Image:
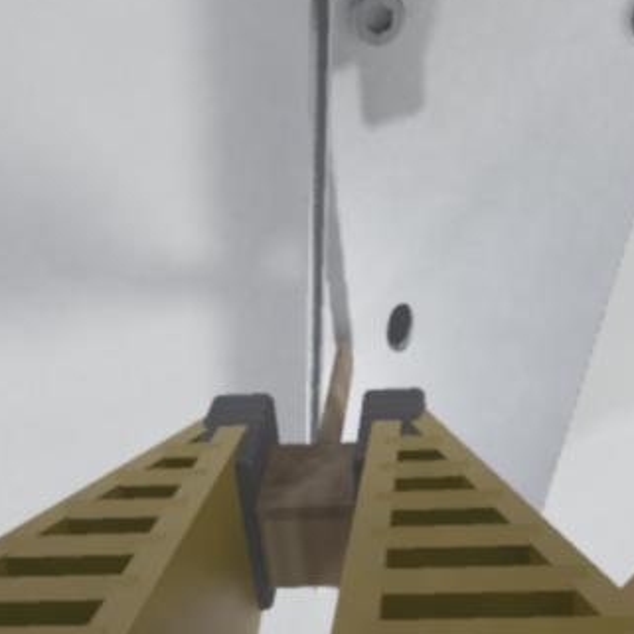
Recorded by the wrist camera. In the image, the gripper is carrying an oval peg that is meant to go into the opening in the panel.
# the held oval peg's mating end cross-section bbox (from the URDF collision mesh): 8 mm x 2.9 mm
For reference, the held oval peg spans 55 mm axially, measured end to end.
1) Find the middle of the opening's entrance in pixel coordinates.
(400, 328)
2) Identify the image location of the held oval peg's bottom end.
(344, 359)
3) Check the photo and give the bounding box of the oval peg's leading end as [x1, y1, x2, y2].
[339, 339, 350, 379]
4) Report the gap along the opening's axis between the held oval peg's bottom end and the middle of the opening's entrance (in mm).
1.2 mm
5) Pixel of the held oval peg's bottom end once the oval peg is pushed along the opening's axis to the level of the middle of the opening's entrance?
(344, 354)
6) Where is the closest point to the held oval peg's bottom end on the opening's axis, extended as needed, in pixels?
(401, 333)
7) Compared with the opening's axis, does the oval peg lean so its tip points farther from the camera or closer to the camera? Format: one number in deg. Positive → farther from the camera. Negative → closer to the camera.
19
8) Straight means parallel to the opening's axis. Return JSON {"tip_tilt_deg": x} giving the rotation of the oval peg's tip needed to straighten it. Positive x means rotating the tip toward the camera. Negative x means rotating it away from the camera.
{"tip_tilt_deg": 19}
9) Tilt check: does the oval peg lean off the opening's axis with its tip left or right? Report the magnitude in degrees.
Right, 8°
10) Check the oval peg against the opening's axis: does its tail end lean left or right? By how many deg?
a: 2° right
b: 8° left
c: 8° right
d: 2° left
b
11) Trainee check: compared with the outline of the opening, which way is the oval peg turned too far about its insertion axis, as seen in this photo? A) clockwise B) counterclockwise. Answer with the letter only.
B
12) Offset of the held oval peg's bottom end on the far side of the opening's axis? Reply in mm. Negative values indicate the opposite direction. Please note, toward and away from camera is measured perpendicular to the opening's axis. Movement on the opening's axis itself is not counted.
2.7
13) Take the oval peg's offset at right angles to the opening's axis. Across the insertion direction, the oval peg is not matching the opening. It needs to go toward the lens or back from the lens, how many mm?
Toward the lens, 2.7 mm.
